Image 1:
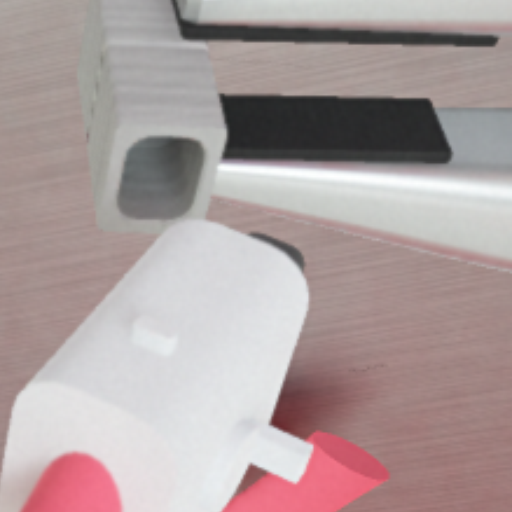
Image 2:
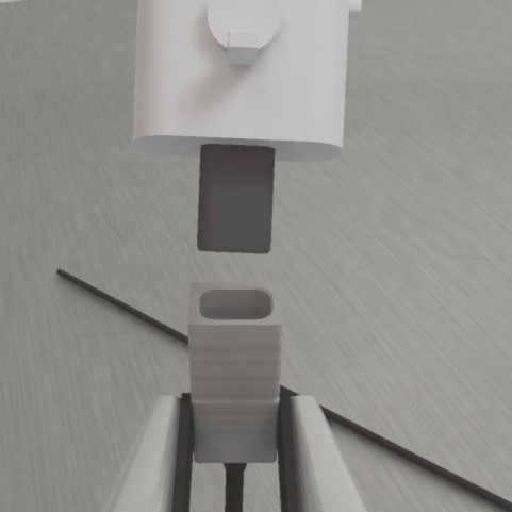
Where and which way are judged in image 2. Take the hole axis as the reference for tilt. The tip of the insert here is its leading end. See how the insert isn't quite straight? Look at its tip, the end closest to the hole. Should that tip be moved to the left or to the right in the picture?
Right

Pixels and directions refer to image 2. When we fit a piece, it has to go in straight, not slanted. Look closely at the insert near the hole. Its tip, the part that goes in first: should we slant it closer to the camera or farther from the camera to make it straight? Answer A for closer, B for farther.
B

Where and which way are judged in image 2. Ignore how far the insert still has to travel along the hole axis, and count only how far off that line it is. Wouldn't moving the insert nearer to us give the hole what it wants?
No

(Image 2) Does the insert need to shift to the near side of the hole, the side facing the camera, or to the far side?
far

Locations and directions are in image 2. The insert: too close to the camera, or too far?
Too close
